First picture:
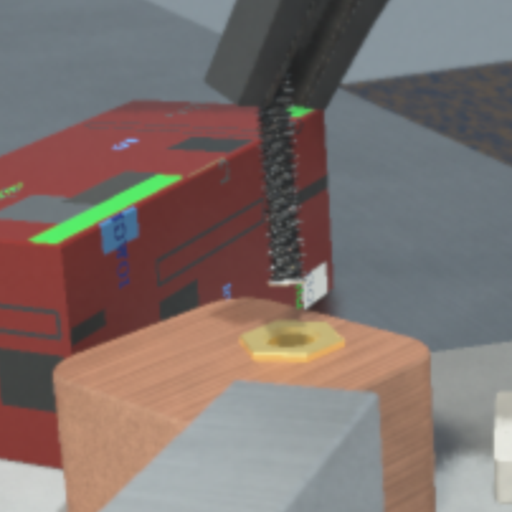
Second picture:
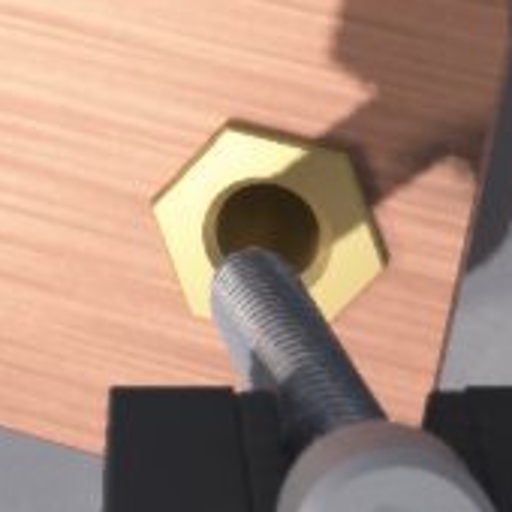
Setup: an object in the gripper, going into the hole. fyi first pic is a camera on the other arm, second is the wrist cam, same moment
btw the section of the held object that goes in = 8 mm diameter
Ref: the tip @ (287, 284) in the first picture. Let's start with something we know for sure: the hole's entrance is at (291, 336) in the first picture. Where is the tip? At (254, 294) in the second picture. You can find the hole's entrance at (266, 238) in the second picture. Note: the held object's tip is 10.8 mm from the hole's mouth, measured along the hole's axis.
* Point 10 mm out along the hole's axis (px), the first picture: (288, 288)
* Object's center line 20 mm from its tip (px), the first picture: (279, 181)
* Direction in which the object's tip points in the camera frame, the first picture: [0.08, 1.00, -0.02]
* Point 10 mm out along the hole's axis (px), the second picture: (256, 289)
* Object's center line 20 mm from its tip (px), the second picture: (296, 372)
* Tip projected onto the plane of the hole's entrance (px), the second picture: (265, 238)
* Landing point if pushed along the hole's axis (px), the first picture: (291, 336)

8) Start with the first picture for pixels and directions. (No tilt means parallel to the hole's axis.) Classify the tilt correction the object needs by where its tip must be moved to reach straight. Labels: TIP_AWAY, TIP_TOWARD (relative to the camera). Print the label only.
TIP_AWAY

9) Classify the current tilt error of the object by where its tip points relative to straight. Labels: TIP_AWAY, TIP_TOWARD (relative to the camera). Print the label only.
TIP_TOWARD

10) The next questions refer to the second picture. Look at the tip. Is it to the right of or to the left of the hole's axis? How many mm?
0 mm
